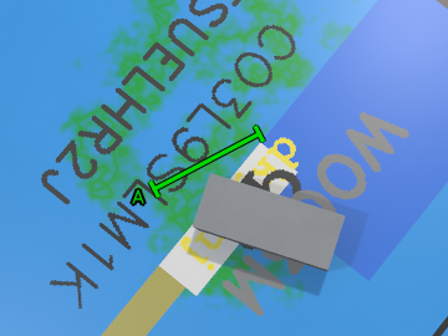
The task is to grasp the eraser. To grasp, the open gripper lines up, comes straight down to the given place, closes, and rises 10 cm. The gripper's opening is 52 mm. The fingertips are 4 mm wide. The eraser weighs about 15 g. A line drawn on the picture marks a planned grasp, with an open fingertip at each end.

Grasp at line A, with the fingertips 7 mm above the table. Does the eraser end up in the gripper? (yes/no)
no
